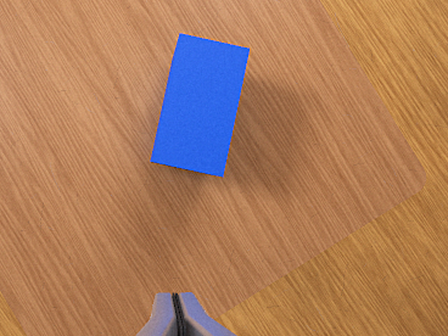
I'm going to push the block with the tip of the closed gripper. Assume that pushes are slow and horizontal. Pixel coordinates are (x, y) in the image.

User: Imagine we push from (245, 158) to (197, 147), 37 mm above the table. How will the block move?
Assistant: It slides, and turns clockwise by about 30° (seen from above).
